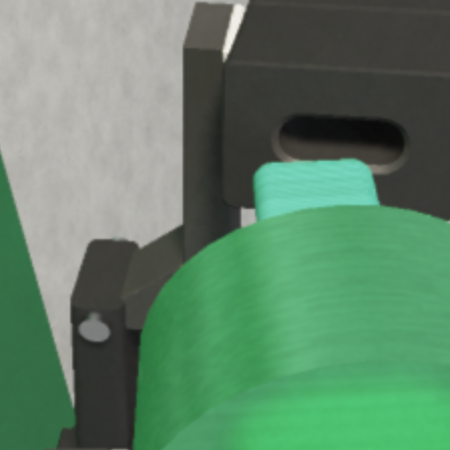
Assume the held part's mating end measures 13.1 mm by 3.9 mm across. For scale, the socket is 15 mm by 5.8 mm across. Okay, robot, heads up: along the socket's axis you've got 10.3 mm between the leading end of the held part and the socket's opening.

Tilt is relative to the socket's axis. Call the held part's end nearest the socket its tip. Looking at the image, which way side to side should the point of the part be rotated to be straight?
Right
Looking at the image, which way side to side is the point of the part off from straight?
Left
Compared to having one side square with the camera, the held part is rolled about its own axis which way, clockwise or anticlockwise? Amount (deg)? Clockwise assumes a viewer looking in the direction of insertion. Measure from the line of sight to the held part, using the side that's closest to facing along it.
clockwise, 8°
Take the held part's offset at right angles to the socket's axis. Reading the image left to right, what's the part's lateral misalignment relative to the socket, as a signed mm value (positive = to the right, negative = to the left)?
-2.6 mm
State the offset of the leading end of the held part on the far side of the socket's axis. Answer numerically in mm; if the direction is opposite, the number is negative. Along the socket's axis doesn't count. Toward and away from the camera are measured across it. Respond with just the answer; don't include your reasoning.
-0.4
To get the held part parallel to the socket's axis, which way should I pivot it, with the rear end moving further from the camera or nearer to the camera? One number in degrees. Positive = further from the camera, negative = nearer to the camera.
-1
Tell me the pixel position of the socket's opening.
[341, 143]
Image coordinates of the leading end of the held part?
[312, 176]
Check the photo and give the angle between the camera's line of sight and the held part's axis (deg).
29°
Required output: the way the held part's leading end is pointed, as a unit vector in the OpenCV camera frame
[-0.09, -0.41, 0.91]
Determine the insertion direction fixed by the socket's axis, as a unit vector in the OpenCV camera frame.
[0.08, -0.38, 0.92]
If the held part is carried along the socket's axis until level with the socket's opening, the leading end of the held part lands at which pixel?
[319, 137]
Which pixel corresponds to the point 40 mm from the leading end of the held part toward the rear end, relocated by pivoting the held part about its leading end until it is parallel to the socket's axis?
[270, 394]
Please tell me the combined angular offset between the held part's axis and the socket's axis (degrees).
10°
